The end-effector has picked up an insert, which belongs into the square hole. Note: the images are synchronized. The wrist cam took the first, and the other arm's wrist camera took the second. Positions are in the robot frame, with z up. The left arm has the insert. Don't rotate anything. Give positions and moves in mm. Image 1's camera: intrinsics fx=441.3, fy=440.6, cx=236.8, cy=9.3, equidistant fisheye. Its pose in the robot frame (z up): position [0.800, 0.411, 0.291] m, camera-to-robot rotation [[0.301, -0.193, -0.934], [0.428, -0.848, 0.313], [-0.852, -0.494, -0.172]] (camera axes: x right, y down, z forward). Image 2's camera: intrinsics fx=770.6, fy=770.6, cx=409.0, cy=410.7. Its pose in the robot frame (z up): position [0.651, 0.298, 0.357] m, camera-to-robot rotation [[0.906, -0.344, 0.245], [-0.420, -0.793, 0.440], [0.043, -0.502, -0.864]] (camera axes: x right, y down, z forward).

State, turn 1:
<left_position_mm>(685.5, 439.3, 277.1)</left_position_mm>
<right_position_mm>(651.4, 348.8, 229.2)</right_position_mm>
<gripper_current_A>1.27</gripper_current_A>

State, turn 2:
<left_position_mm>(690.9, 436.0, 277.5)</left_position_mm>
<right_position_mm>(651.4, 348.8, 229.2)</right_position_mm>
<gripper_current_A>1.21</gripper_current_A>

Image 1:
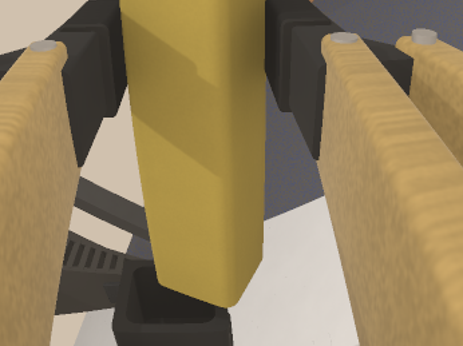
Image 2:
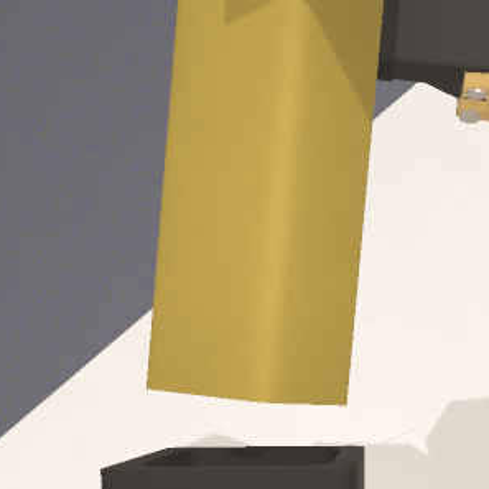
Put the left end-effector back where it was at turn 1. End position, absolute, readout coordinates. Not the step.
(685.5, 439.3, 277.1)

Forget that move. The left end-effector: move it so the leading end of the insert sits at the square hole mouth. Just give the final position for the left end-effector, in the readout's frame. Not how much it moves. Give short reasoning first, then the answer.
Now at (690.9, 436.0, 277.5)
Move by (-4.3, -15.2, 6.9)
x: 690.9 - 4.3 = 686.6
y: 436.0 - 15.2 = 420.8
z: 277.5 + 6.9 = 284.4
So: (686.6, 420.8, 284.4)

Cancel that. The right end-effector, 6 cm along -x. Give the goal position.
(591.4, 348.8, 229.2)
